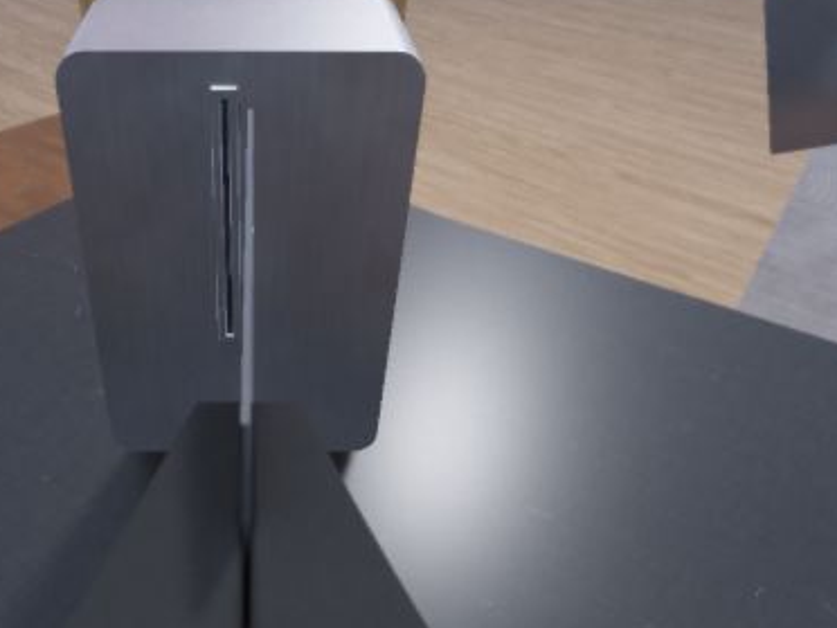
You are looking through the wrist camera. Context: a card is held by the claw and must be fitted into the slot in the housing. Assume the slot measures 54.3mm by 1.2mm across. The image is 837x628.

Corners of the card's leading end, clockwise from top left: [247, 117], [252, 117], [253, 355], [249, 355]

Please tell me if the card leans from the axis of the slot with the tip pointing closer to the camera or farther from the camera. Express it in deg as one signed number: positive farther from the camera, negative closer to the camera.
0
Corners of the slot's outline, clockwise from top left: [220, 105], [227, 105], [232, 330], [227, 330]

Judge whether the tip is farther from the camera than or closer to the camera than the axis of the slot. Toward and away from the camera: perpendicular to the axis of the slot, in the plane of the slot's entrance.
Closer

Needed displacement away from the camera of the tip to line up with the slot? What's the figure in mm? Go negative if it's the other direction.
4
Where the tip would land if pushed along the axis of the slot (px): [251, 212]
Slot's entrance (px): [227, 229]

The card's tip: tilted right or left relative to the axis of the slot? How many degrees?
0°
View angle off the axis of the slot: 27°
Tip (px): [250, 249]

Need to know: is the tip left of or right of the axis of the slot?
Right

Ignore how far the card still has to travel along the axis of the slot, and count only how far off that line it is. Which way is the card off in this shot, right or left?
It's off to the right.
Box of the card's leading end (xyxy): [247, 117, 253, 355]

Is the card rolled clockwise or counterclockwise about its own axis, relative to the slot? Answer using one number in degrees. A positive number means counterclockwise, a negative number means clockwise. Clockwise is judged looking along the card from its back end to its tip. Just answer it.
0
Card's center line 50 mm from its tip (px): [249, 407]
